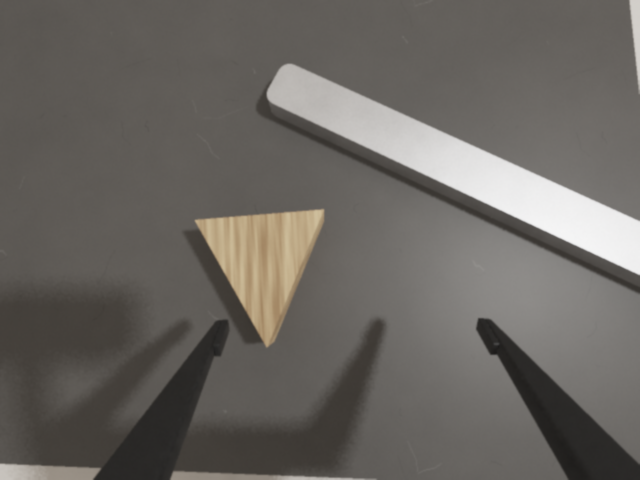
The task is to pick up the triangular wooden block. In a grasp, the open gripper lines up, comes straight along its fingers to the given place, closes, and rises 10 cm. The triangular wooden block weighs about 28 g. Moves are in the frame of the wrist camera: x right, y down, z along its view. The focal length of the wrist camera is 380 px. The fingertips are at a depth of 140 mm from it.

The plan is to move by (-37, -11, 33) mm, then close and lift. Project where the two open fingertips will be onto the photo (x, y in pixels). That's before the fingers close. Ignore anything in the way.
(166, 284) and (365, 282)

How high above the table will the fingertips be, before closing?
25 mm

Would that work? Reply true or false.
false

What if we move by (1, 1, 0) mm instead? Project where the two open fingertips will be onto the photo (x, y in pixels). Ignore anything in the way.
(231, 328) and (478, 326)

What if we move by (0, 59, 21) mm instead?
(241, 452) and (455, 452)

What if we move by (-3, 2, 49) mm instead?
(247, 306) and (429, 304)

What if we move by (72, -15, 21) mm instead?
(410, 278) and (626, 276)
